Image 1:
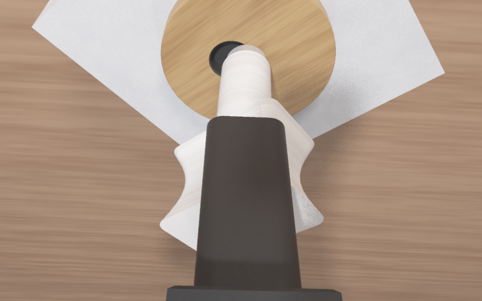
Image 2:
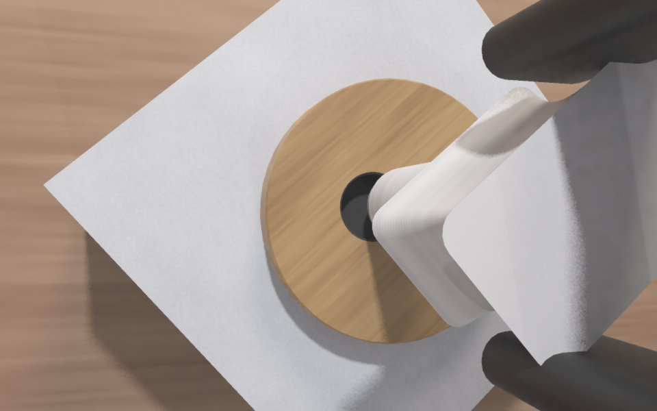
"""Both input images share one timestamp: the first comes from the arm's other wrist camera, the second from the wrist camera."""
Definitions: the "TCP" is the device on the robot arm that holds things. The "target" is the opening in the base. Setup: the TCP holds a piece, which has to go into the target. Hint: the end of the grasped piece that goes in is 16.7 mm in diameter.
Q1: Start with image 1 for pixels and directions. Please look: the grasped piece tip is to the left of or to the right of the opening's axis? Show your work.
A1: Tip at (246, 61), opening at (231, 60)
Gap along the axis ≈ 0.4 mm
Pushed straight in, it lands at (246, 60)
Its miss has a component of 15.0 px to the right
Scale that way ≈ 2.4 px/mm
Offset = 15.0 / 2.4 = 6.2 mm
Answer: right

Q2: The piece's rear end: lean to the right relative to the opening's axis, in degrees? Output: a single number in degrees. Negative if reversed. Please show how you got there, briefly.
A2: Tip at (246, 61)
30 mm back along its center line: (244, 108)
If it were straight, that would be at (247, 108)
The difference has a component of 2.6 px to the left
At about 2.73 px/mm, that's 2.6 / 2.73 = 1.0 mm
Its rear end leans asin(1.0 / 30) = 2° that way, so its tip points to the right
Answer: -2
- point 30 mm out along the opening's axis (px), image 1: (230, 107)
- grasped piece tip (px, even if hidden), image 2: (395, 205)
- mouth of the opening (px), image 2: (373, 206)
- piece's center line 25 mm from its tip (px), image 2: (433, 205)
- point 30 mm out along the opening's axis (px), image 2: (419, 207)
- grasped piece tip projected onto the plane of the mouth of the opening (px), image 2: (394, 205)
